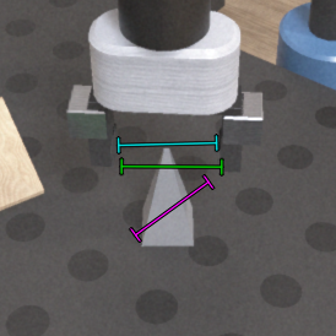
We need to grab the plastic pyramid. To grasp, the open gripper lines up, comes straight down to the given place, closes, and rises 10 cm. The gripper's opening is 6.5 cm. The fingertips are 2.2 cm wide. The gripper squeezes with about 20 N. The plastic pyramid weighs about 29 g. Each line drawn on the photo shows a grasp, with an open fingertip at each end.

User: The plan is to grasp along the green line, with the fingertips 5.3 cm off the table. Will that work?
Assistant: Yes
